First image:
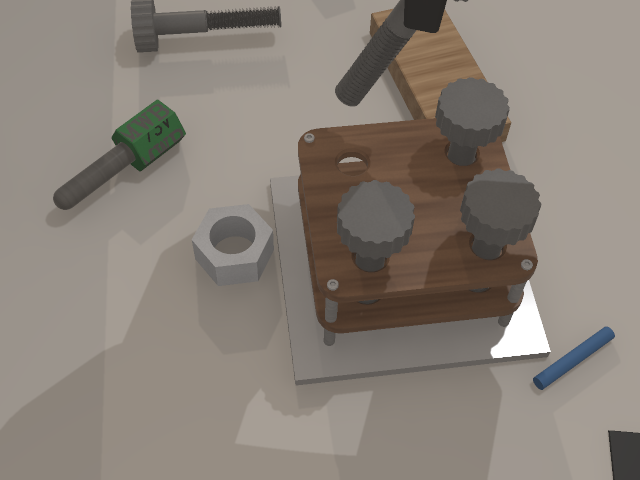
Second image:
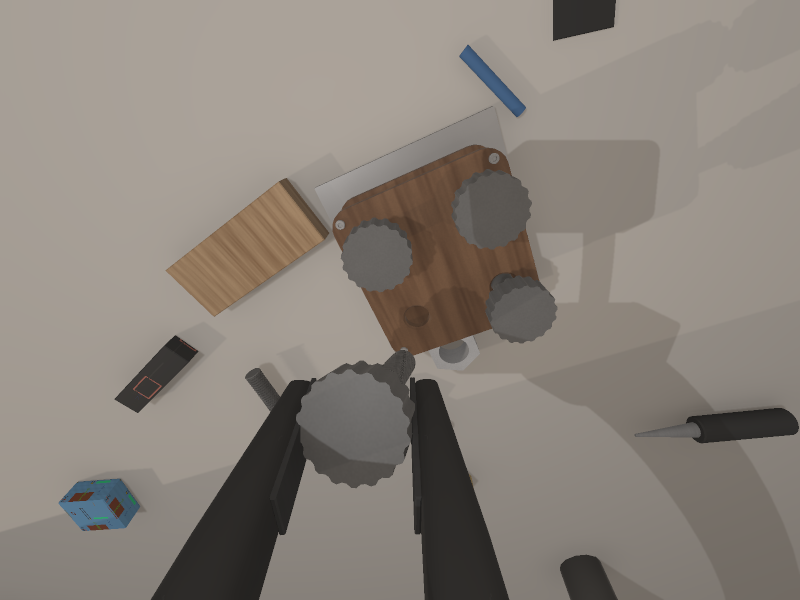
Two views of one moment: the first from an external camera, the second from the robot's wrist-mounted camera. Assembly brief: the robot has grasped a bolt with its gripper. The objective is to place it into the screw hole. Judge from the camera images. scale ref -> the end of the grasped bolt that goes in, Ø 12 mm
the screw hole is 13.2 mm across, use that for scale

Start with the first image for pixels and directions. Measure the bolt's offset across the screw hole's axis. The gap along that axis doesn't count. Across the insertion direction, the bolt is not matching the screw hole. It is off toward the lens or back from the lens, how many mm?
Back from the lens, 8.9 mm.

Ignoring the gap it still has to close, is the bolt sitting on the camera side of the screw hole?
No

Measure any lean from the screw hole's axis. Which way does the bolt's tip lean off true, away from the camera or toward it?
Toward

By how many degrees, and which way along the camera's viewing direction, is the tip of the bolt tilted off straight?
5° toward the camera
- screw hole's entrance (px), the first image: [352, 162]
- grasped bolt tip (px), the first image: [346, 95]
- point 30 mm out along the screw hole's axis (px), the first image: [356, 115]
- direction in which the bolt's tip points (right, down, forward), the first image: [-0.47, 0.53, 0.71]
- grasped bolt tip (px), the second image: [403, 362]
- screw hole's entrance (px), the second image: [417, 317]
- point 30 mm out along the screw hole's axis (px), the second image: [420, 349]
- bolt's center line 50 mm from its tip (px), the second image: [378, 393]
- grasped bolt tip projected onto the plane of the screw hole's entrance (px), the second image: [402, 327]
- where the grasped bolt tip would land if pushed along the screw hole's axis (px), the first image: [343, 145]

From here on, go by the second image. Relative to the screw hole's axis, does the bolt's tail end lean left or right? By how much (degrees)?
left, 8 degrees

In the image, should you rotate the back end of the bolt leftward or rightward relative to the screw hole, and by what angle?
Rightward, 8°
